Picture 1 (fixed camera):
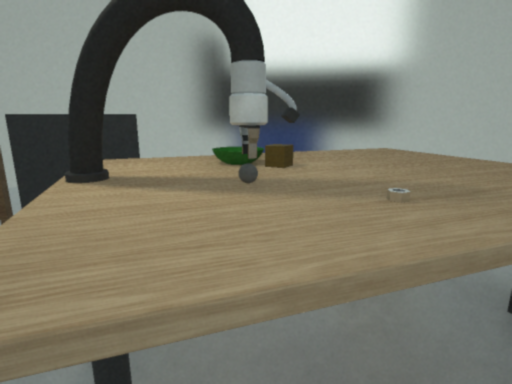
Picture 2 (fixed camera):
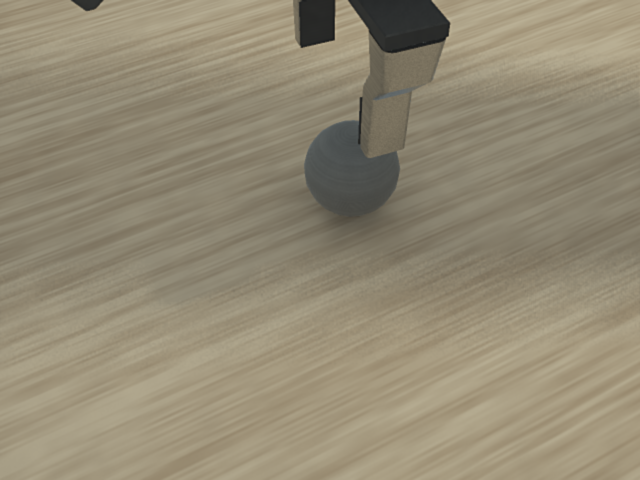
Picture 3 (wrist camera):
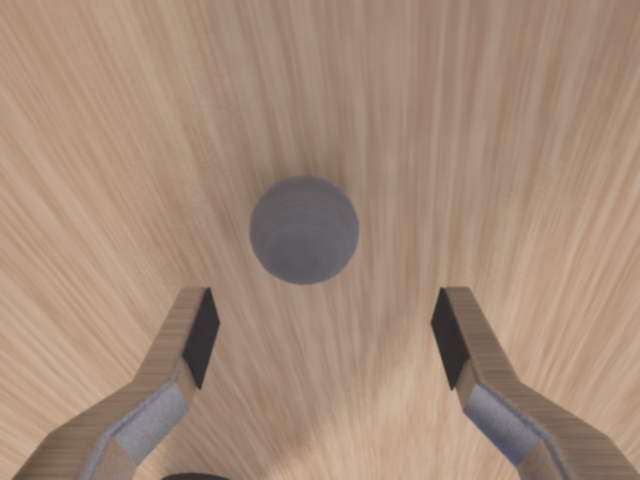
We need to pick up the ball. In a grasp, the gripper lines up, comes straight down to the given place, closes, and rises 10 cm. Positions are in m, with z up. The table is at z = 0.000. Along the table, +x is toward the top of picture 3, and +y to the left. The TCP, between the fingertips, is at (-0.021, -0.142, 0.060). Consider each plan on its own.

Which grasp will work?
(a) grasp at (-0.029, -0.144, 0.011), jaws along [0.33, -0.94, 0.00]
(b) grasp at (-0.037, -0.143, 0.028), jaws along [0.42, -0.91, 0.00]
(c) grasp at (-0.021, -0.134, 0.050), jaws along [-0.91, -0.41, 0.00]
(a)

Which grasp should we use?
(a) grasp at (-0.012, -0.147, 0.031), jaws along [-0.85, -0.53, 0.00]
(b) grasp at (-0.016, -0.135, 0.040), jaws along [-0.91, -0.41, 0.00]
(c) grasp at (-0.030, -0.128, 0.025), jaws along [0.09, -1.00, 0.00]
(c)

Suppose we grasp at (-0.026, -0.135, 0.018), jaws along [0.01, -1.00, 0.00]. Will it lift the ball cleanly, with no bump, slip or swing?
Yes.
